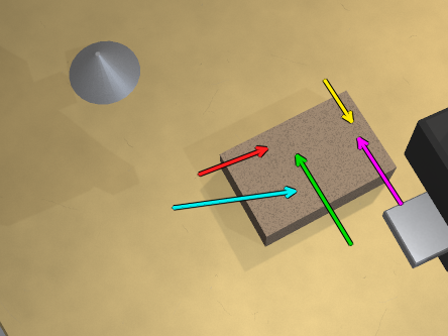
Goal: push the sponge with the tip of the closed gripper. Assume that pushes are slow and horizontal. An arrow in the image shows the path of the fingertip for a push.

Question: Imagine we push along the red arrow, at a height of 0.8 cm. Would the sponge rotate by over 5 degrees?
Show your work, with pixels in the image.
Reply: The push goes from (199, 174) to (266, 148).
In the image, it goes mostly right.
The center of mass is at (306, 167).
The push's line passes above the center of mass.
Pushing right, above the center of mass, turns it clockwise.
Answer: Yes.
